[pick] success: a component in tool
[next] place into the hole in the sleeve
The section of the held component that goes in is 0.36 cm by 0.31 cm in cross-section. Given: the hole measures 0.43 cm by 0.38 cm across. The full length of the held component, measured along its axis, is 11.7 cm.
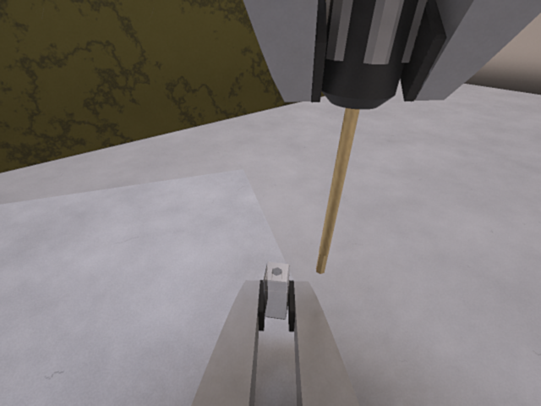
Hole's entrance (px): (276, 271)
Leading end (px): (320, 270)
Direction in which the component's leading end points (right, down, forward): [-0.03, 0.82, 0.57]
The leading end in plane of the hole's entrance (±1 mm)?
Yes
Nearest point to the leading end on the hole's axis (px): (276, 271)
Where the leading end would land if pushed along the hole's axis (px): (319, 271)
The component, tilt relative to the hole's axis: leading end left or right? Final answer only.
Left
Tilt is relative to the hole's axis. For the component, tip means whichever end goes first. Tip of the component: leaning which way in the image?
Left
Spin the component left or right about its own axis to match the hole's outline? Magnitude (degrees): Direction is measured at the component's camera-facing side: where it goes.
Hard to tell from this view: probably between 9.0° left and 23.0° right. I'd look again from closer, or from another side.
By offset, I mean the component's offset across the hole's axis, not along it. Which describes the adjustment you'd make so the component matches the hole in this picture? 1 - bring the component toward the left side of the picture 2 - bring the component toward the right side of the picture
1
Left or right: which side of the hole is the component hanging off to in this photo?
right
